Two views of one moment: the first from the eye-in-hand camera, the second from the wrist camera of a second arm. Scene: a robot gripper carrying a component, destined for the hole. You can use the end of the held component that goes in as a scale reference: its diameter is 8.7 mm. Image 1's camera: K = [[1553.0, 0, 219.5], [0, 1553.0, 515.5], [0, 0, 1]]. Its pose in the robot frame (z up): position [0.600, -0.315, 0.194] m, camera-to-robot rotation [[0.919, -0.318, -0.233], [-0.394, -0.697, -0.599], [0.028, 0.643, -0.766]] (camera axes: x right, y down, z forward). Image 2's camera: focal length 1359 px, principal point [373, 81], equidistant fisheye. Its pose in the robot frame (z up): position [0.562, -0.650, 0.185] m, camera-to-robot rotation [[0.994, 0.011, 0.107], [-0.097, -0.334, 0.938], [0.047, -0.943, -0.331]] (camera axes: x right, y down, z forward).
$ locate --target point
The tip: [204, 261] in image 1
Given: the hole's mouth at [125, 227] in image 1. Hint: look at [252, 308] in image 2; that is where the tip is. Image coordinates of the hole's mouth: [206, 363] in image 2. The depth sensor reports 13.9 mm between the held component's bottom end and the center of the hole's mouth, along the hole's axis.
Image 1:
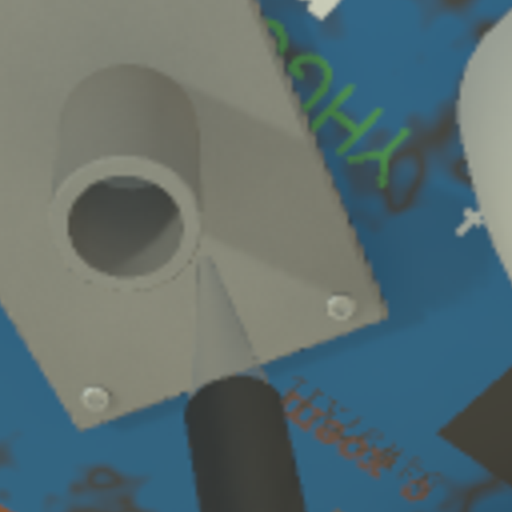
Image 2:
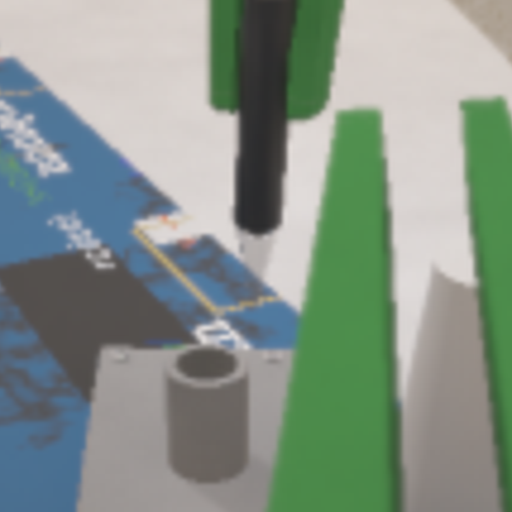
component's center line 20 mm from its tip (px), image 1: [229, 388]
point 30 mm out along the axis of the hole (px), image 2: [205, 239]
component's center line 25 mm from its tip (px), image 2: [258, 213]
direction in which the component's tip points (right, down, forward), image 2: [-0.09, 0.86, 0.50]
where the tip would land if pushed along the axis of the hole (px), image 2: [252, 364]
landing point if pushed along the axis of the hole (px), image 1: [202, 200]

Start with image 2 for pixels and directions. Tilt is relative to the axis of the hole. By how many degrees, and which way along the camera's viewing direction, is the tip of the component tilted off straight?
11° away from the camera

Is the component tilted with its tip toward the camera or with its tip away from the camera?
It's tilted 11° with its tip away from the camera.

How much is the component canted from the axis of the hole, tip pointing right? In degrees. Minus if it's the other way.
-2

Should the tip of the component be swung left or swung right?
It should be swung right.

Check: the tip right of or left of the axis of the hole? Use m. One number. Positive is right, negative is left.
0.0098

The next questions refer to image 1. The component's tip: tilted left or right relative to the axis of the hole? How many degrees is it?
6 degrees left

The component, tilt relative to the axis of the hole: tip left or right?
left
